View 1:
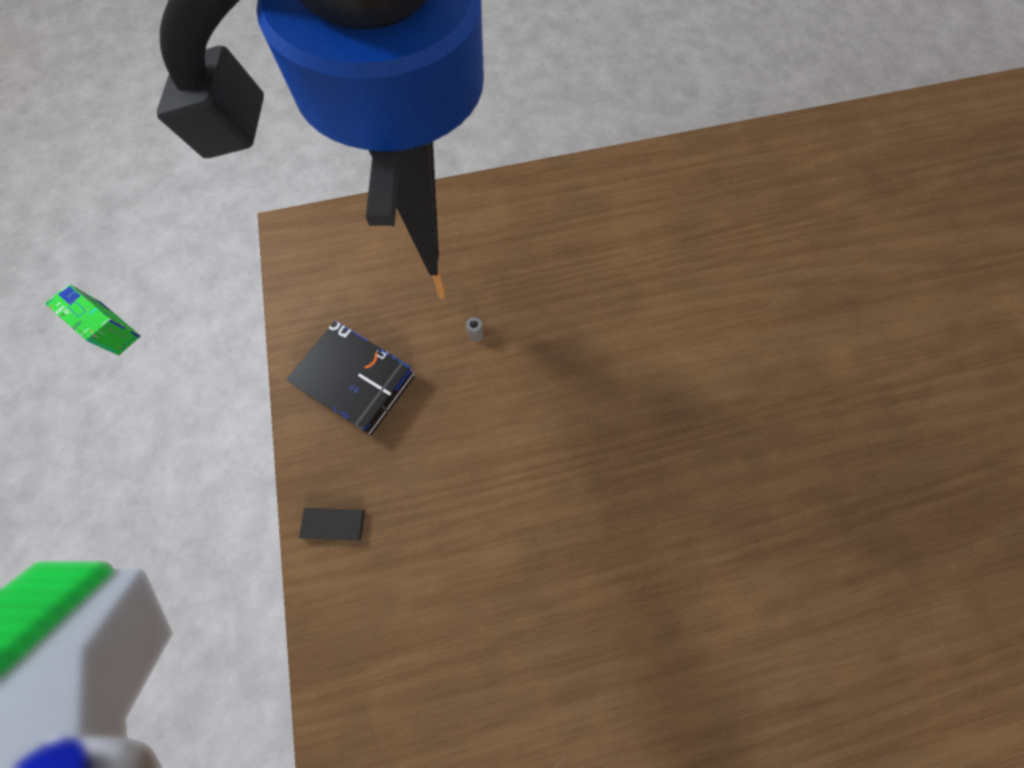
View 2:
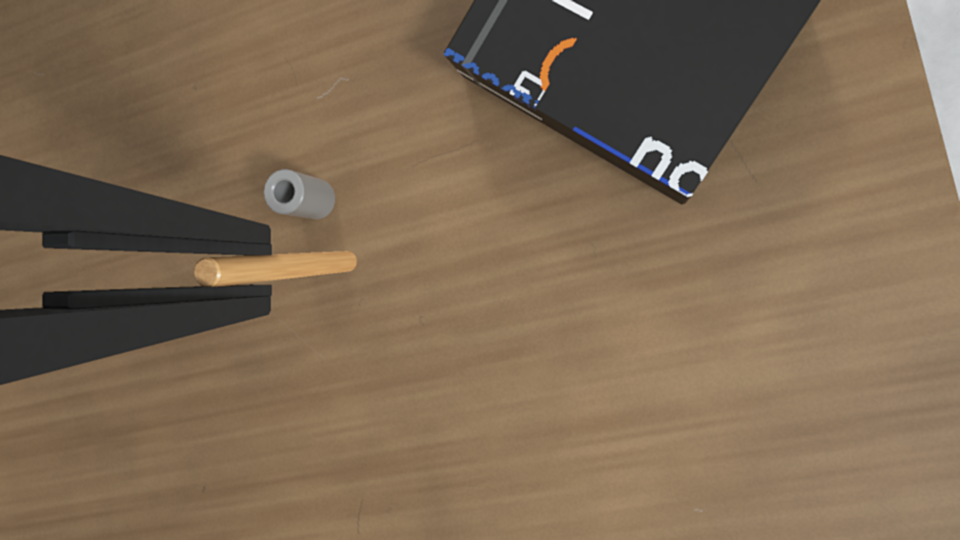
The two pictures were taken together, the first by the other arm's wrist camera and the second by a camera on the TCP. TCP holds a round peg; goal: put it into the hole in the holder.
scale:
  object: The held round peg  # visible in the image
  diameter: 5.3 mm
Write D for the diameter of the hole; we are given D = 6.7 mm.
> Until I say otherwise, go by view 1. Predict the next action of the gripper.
Tilt the round peg's tail end 3° towards the camera, pivoting on its tip. Shift the round peg 19.3 mm right and 25.0 mm towards the camera. Then push it straight in.
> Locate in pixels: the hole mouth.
[474, 323]
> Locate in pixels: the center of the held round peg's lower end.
[442, 296]
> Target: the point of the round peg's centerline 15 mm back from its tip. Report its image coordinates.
[439, 285]
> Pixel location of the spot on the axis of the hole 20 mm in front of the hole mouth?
[471, 311]
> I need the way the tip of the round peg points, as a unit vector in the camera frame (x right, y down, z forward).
[0.00, 0.37, 0.93]
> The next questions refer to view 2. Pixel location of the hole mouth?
[283, 191]
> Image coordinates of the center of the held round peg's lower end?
[348, 261]
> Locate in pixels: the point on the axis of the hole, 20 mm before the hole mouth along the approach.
[239, 181]
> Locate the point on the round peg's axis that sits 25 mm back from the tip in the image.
[296, 265]
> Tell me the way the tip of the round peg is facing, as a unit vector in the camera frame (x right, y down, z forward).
[0.24, -0.05, 0.97]
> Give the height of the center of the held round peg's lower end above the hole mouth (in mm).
8.8
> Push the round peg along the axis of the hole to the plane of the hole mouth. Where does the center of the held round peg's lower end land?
[362, 261]
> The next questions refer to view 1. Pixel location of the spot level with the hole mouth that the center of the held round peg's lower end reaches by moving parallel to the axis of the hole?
[443, 301]
